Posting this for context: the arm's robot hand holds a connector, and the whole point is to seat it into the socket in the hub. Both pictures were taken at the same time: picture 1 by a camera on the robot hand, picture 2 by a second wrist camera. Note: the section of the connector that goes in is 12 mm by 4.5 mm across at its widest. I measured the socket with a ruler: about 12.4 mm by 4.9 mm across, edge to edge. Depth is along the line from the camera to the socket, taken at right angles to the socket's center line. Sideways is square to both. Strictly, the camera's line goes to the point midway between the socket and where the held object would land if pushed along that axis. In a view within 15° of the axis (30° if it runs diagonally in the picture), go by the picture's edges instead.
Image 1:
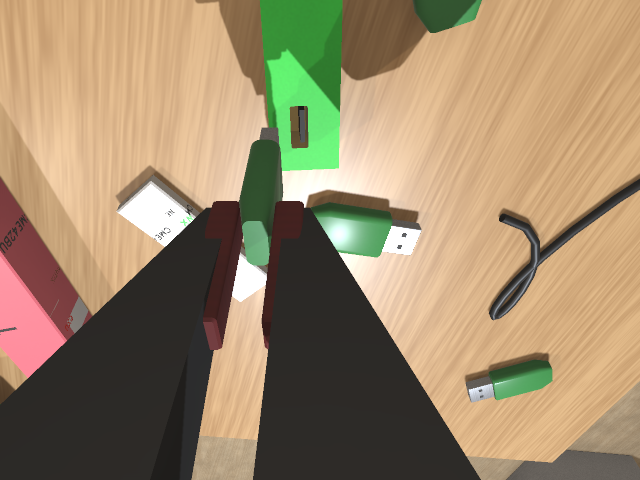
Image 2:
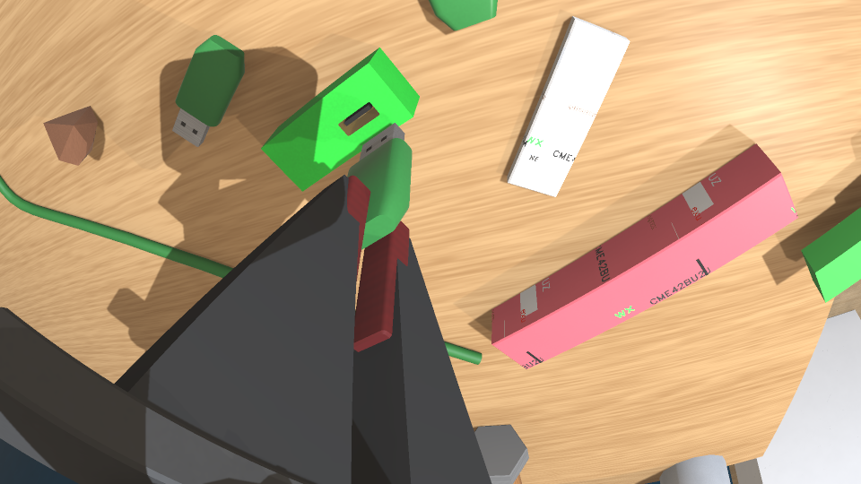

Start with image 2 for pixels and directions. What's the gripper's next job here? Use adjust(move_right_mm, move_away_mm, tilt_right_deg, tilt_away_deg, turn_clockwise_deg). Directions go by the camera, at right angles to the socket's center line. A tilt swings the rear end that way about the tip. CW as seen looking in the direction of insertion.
adjust(-8.8, -0.4, -6, 1, 0)
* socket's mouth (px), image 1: [299, 127]
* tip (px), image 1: [271, 146]
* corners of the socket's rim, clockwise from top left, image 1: [289, 106], [307, 105], [308, 147], [291, 148]
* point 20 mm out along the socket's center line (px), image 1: [303, 161]
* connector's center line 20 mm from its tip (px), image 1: [264, 188]
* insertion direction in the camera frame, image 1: [-0.09, -0.60, 0.80]
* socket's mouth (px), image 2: [358, 119]
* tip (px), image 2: [383, 139]
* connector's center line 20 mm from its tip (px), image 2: [377, 179]
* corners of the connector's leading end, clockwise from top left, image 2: [362, 145], [395, 122], [405, 133], [372, 155]
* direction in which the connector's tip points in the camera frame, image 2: [0.00, -0.66, 0.76]
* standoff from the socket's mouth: 3.6 mm
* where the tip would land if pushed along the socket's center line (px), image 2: [385, 133]
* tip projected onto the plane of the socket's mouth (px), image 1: [271, 141]
